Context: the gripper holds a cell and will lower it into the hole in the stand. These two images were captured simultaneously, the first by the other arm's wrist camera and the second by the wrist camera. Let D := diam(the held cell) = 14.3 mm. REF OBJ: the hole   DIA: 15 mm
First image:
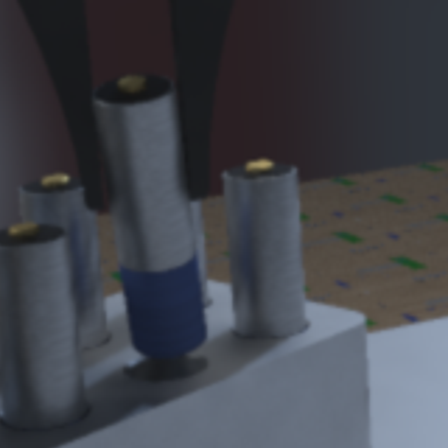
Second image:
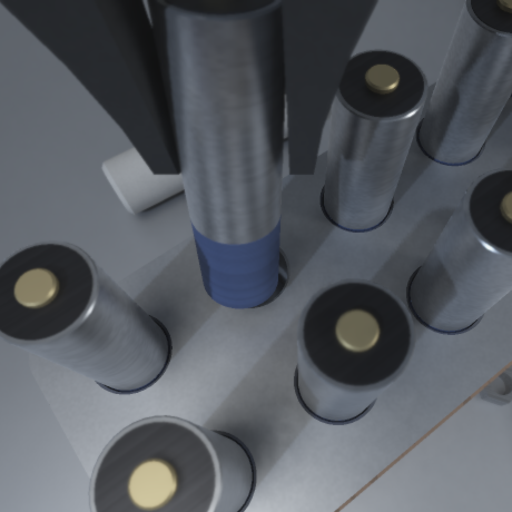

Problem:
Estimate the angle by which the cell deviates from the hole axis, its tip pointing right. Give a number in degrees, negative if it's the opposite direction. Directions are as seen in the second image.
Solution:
-7

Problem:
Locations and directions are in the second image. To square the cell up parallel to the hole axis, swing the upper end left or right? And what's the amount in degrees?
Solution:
7° left

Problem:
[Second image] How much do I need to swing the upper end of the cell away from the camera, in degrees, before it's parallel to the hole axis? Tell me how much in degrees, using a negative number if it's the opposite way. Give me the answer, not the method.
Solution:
-11

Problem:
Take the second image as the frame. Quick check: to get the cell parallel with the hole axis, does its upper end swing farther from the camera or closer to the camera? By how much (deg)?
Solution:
11° closer

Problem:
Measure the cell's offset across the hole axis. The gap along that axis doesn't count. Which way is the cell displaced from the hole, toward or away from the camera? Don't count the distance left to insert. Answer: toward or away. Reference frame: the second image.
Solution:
toward
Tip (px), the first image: (169, 339)
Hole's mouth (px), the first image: (166, 366)
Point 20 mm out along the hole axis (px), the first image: (156, 261)
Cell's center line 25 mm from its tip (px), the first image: (152, 219)
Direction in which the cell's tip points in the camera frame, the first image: [0.10, 0.88, 0.47]
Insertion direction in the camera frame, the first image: [0.07, 0.96, 0.25]
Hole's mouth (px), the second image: (250, 271)
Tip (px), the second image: (241, 278)
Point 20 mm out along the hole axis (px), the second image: (237, 220)
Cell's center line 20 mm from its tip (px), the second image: (235, 202)
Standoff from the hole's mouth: 4.0 mm
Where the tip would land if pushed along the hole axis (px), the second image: (243, 286)
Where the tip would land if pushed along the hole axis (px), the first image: (171, 359)

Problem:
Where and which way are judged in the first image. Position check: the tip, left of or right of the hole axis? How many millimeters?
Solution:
1.1 mm right
